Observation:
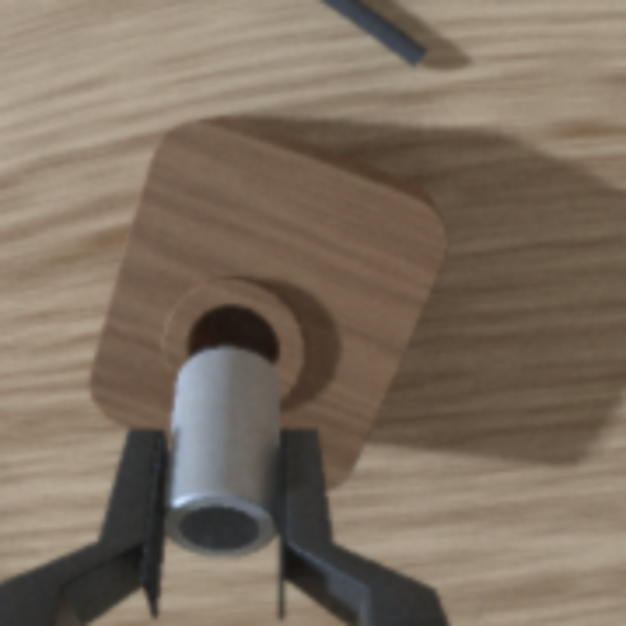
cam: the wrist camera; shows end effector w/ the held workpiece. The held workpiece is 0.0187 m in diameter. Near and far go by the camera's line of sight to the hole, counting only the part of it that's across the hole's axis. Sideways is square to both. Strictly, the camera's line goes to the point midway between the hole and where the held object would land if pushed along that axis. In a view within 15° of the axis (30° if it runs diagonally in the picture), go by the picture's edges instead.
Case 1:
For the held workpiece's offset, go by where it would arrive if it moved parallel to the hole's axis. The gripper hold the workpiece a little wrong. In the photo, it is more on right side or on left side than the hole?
Right side
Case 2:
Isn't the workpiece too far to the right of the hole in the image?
Yes
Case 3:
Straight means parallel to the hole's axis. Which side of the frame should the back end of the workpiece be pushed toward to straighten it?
Left
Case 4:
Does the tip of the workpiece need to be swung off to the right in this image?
Yes.
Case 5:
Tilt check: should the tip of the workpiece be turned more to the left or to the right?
right
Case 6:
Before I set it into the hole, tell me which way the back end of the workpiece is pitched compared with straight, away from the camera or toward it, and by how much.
Away from the camera by 21.0°
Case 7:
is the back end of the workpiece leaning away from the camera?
yes
